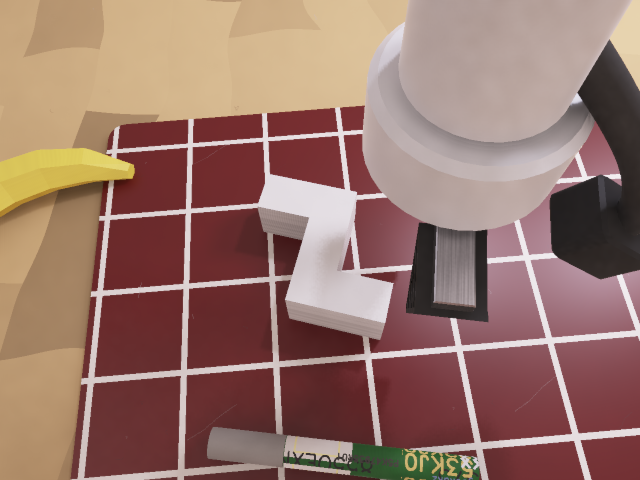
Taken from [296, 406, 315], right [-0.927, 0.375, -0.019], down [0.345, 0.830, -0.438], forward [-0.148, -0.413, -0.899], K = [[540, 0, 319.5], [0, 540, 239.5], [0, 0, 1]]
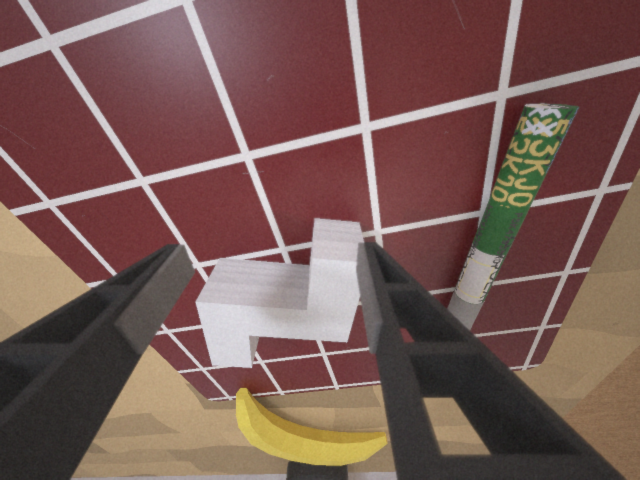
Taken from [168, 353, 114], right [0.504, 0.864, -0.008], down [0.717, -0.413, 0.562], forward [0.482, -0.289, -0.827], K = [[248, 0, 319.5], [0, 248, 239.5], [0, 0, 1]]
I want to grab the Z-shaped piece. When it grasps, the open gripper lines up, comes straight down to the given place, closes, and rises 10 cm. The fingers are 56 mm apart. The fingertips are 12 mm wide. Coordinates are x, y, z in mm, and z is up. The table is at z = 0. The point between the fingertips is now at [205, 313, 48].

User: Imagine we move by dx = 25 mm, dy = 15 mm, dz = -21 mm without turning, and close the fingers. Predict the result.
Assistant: It's held firmly, and lifts cleanly.

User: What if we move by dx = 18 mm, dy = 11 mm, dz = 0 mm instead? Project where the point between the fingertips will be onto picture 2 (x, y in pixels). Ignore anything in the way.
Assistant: [327, 280]

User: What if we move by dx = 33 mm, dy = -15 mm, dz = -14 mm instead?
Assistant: [293, 299]

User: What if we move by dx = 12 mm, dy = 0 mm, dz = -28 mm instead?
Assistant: [298, 236]

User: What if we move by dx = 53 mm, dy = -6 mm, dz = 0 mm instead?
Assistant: [332, 344]
